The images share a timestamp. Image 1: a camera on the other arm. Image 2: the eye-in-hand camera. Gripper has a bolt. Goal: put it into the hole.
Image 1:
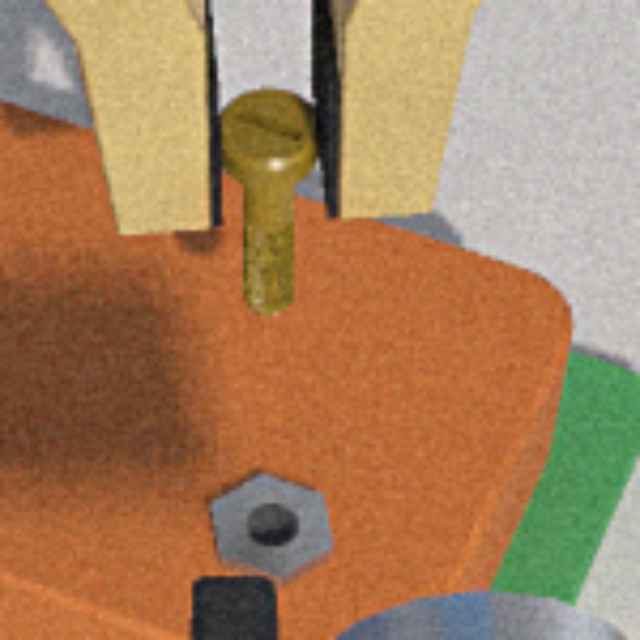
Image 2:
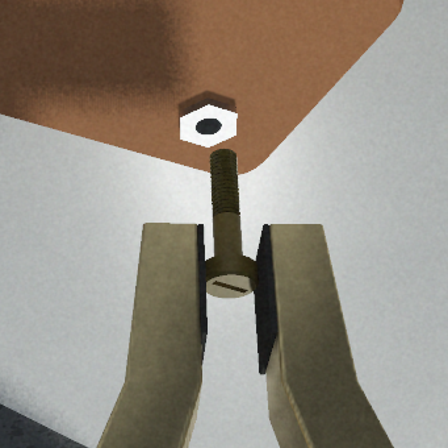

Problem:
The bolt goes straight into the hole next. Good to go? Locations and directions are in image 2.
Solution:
No. Swing the bolt's tail end 4° to the right and 4° nearer to the camera, pivoting on its tip. Move the bolt 1.6 mm to the left and 10.7 mm further from the camera. Then push it straight in.
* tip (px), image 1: [269, 296]
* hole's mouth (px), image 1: [272, 525]
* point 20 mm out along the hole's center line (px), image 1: [286, 360]
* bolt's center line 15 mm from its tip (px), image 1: [268, 174]
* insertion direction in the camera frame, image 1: [0.00, 0.63, 0.78]
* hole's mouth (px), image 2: [208, 126]
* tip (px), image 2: [223, 155]
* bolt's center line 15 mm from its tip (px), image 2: [228, 248]
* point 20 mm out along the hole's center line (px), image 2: [222, 228]
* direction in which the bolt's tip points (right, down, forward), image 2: [0.00, -0.82, 0.58]
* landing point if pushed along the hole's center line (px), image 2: [212, 79]
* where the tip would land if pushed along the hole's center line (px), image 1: [259, 419]
